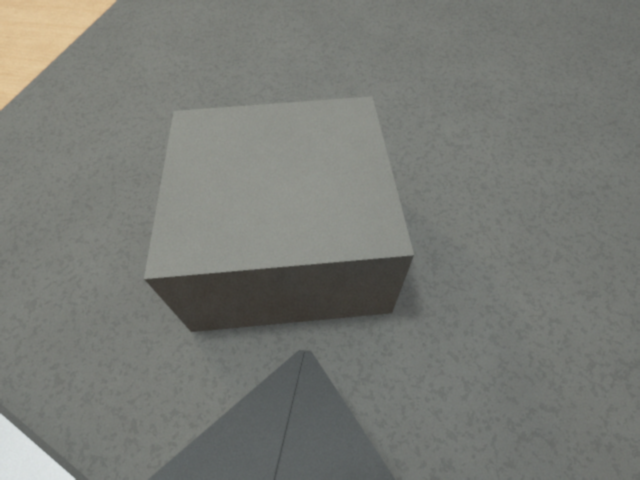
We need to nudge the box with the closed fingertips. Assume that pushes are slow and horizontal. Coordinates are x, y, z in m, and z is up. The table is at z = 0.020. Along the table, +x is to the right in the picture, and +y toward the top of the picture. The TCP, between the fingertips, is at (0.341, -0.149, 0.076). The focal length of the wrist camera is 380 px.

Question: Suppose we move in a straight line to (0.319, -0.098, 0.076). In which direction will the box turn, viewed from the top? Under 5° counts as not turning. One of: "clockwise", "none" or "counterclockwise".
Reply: clockwise

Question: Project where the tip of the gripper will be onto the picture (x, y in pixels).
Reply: (260, 248)

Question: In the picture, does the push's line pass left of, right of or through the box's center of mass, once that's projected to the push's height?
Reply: Left of it
